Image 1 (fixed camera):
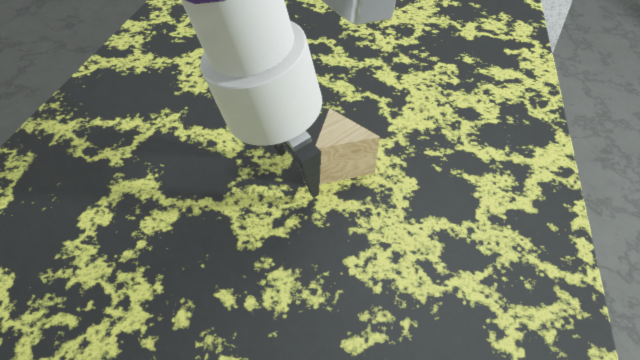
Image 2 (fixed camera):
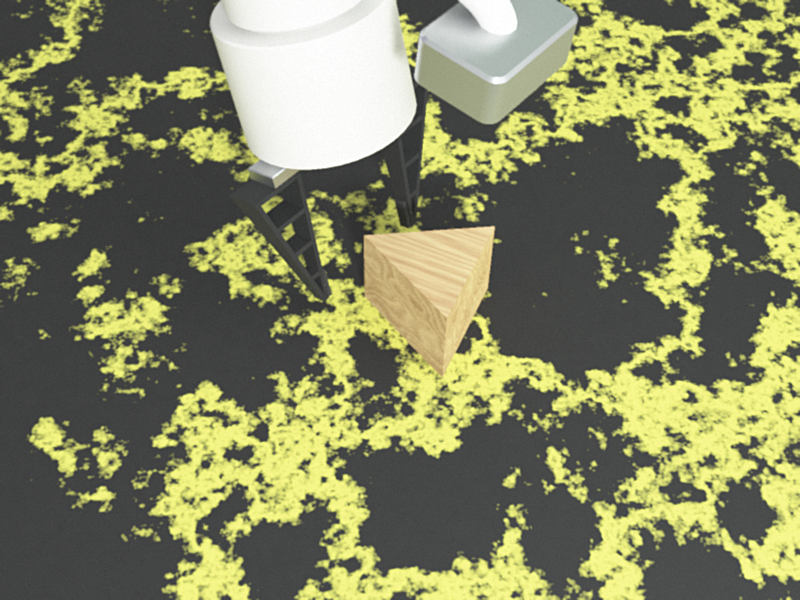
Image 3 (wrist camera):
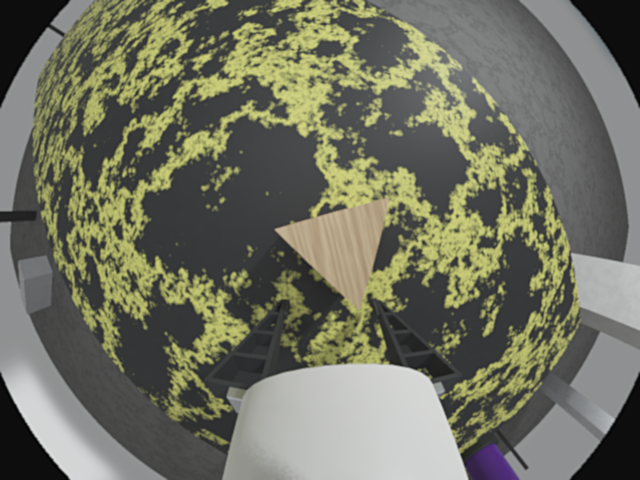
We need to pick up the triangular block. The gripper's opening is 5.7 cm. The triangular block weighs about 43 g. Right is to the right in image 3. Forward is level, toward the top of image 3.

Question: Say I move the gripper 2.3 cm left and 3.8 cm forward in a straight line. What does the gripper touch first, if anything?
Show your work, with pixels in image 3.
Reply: Path of the gripper's tip: (331, 303) to (296, 248)
Height above the table: 1.0 cm to 1.0 cm
After 2.5 cm, a finger hits the triangular block at (355, 270).
Answer: The triangular block
